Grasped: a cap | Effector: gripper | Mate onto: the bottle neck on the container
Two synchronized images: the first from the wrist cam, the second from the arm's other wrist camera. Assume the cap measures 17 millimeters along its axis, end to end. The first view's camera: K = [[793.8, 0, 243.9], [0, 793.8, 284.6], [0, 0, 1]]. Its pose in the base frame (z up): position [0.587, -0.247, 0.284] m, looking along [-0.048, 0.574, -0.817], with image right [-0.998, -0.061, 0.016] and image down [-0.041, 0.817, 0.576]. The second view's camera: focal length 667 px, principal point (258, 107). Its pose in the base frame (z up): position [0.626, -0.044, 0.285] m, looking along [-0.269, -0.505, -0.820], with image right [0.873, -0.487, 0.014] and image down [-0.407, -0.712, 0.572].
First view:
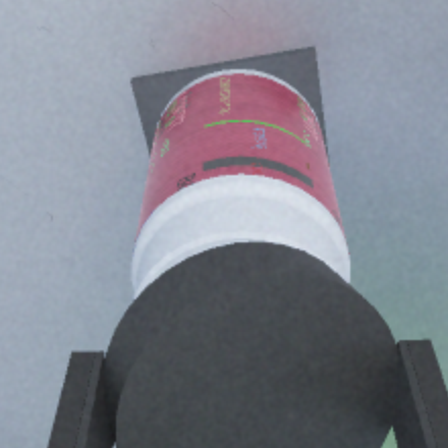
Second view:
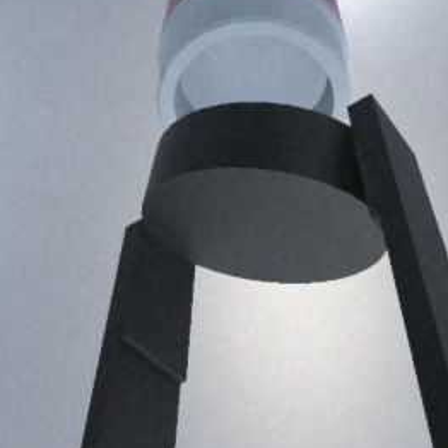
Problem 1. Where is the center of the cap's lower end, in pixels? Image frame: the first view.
(239, 370)

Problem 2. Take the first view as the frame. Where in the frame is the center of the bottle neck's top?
(242, 329)

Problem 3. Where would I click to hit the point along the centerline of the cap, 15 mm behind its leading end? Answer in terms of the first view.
(263, 407)

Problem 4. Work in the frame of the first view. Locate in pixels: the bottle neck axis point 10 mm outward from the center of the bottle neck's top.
(242, 357)

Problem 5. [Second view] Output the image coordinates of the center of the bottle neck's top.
(254, 105)

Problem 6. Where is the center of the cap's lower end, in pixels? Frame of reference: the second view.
(271, 171)

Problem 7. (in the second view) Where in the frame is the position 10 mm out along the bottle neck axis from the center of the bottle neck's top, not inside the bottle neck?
(254, 128)

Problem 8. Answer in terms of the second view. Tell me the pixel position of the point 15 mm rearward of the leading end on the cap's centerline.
(264, 227)

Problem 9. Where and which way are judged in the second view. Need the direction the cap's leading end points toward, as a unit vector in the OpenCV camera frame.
[0.13, -0.80, 0.59]

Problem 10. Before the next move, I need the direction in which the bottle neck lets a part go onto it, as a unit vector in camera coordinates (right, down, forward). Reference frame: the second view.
[-0.01, -0.57, 0.82]

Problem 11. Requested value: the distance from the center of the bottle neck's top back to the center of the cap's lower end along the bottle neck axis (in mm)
21.4 mm

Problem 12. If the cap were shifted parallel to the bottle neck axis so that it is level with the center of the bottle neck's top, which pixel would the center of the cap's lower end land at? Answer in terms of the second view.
(269, 120)

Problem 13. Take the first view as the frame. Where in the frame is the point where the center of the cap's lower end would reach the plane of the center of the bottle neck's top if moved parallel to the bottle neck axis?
(238, 307)

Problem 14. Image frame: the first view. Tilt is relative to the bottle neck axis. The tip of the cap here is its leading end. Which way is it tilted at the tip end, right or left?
left

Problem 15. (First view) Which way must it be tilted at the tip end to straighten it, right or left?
right

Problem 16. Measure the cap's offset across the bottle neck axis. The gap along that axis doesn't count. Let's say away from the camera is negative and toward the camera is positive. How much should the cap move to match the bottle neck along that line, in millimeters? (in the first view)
-6.3 mm

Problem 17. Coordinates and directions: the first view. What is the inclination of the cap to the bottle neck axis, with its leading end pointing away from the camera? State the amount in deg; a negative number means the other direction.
11

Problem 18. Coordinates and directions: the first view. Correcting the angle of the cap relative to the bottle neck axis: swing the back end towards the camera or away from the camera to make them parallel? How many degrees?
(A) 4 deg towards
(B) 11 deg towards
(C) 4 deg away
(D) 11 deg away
D
